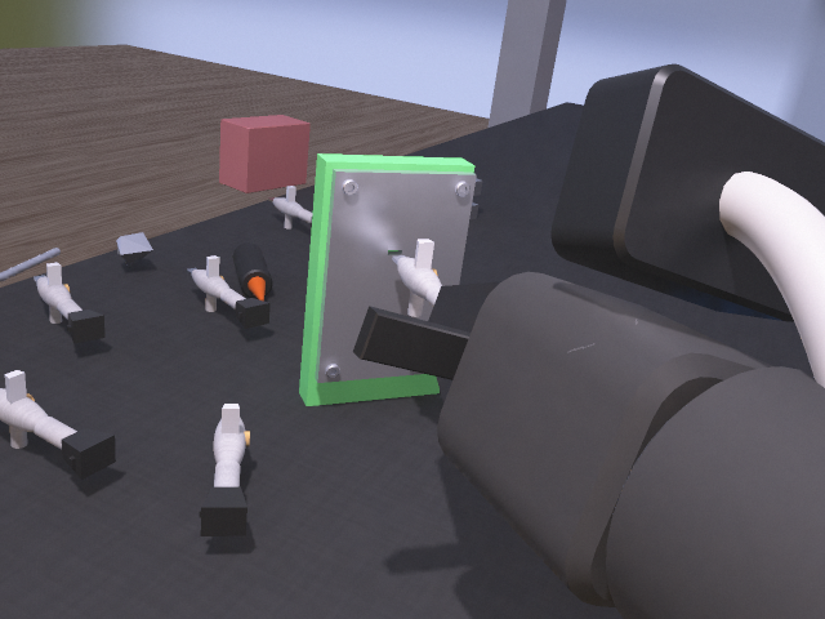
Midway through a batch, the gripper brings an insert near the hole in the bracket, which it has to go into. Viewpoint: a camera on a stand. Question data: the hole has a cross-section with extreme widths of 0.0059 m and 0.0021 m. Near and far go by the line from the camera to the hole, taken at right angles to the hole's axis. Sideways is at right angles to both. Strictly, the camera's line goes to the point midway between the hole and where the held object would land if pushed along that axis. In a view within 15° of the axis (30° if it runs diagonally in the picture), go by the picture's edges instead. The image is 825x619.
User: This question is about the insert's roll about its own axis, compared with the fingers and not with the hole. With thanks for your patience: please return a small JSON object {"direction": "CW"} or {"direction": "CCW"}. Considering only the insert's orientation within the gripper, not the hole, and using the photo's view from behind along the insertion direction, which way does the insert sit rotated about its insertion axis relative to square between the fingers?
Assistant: {"direction": "CCW"}
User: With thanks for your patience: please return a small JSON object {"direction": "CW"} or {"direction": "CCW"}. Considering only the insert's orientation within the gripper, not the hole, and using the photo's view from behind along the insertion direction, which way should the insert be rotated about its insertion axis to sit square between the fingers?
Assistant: {"direction": "CW"}
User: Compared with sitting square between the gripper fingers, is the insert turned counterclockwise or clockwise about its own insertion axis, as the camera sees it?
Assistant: Counterclockwise
